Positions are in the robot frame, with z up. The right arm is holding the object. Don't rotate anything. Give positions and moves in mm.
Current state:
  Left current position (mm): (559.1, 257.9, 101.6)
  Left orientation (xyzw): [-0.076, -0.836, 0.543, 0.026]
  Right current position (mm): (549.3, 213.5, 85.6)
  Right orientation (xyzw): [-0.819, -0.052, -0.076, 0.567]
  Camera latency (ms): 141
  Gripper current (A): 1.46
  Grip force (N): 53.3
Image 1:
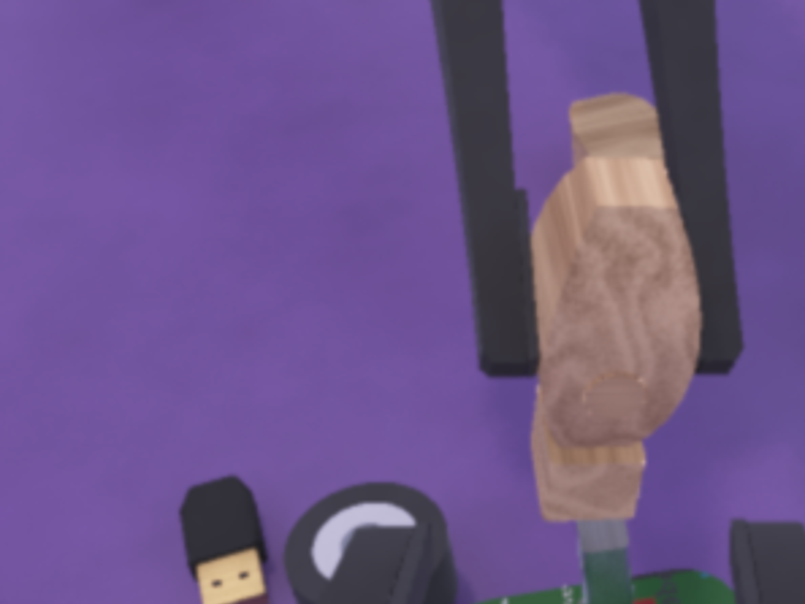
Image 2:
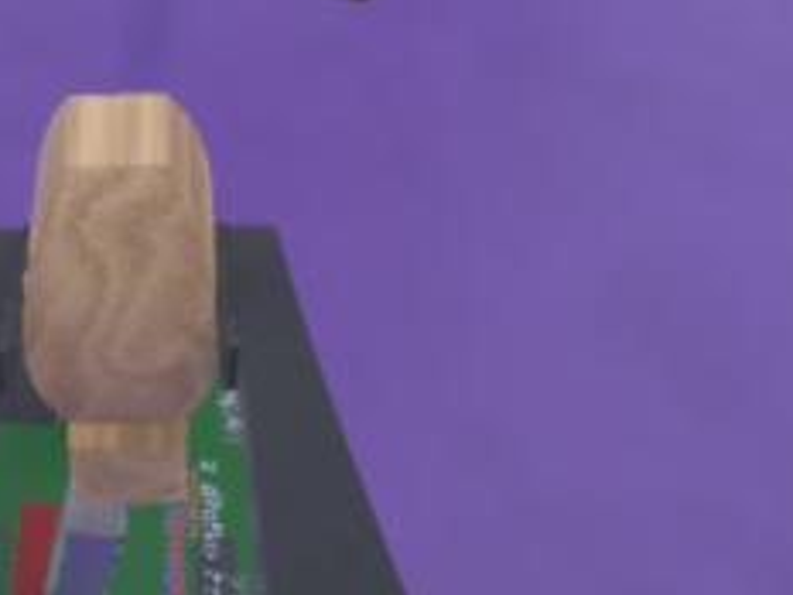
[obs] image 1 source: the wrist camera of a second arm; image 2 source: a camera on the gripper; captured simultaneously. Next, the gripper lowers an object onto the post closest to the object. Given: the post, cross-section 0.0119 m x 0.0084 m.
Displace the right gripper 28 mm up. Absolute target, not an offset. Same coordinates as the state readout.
(549.3, 213.5, 113.6)
